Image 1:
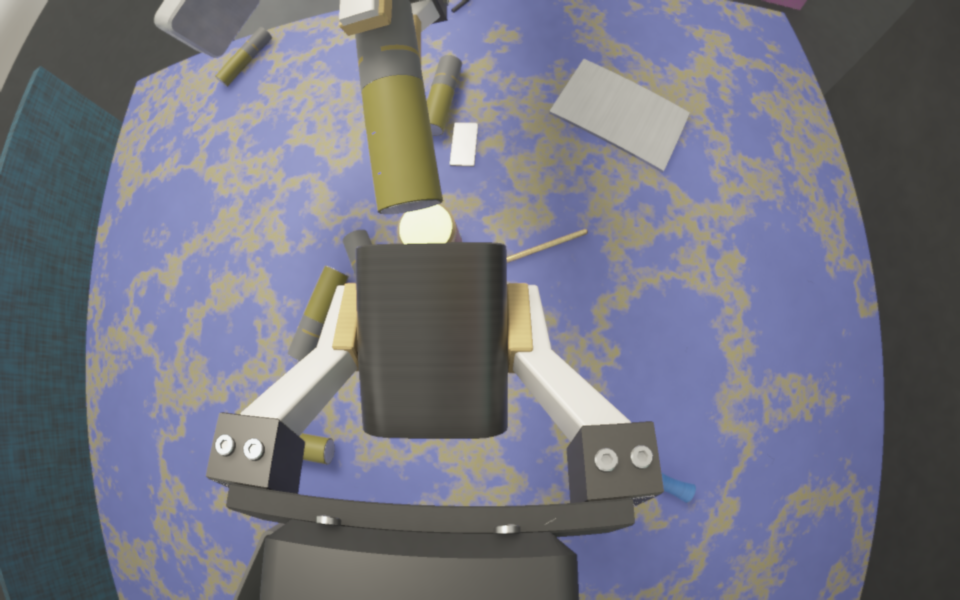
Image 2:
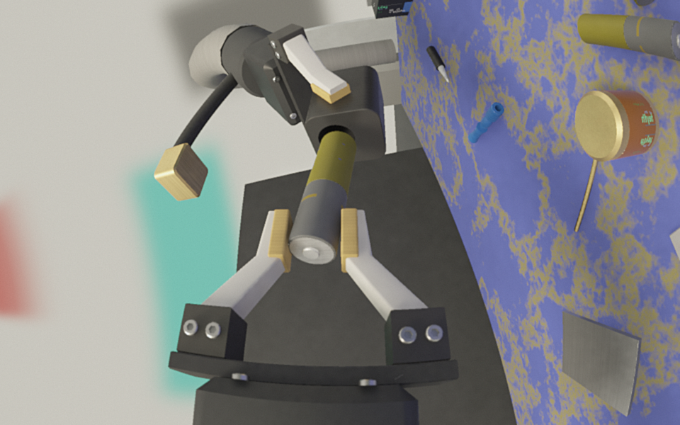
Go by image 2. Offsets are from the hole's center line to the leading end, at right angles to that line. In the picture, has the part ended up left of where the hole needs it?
No
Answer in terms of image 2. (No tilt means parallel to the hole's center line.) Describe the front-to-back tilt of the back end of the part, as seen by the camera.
Leaning toward the camera
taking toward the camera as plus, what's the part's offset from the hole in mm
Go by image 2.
+5.8 mm
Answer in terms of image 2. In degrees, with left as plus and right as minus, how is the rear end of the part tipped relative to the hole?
+6°
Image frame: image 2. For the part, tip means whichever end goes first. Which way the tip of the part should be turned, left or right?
It should be turned to the left.
